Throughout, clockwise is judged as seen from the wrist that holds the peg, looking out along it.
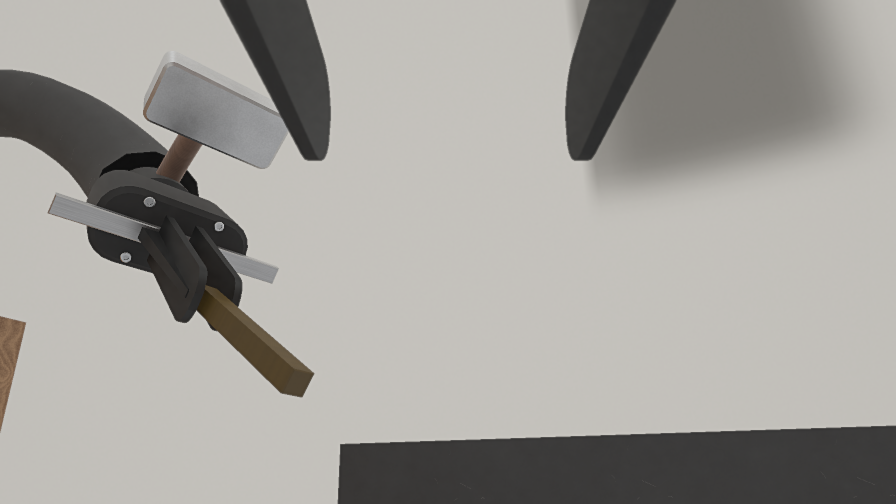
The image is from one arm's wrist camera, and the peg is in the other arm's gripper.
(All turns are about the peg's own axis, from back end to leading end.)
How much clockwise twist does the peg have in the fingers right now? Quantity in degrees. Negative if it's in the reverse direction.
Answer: -4
